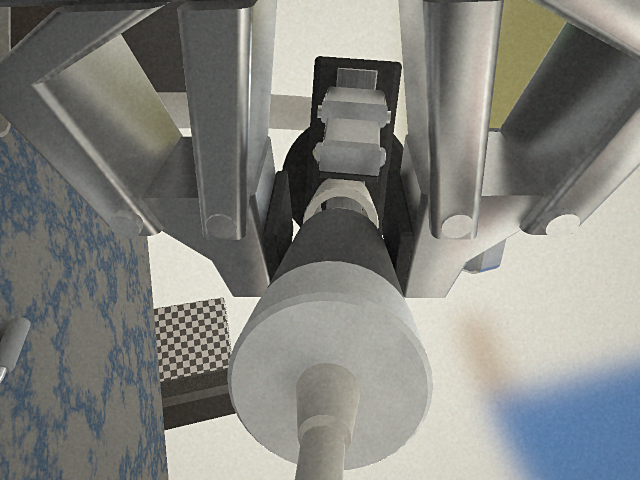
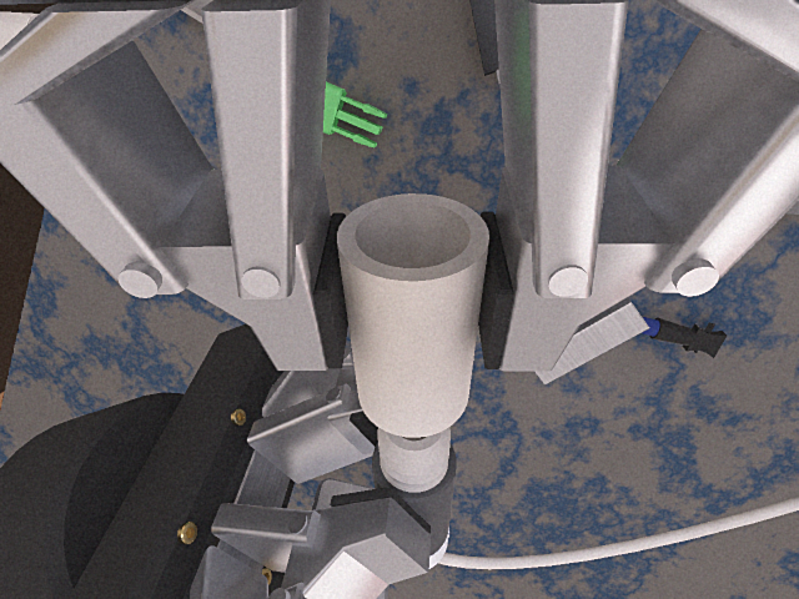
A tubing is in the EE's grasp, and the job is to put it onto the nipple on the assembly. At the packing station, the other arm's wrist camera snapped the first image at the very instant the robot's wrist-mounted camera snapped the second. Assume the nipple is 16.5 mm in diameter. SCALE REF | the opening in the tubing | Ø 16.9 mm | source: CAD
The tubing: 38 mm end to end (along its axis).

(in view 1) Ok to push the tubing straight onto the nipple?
Yes. It's lined up and straight, so push it straight on.
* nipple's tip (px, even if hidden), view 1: (339, 236)
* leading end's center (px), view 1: (340, 224)
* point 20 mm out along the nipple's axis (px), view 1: (341, 220)
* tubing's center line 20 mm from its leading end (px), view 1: (341, 212)
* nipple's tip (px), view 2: (414, 424)
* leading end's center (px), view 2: (413, 389)
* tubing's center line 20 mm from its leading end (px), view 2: (413, 318)
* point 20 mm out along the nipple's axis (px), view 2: (414, 365)
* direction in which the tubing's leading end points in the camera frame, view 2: [0.02, 0.74, 0.68]
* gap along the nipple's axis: 13 mm
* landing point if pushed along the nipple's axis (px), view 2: (413, 423)
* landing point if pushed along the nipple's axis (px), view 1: (339, 235)
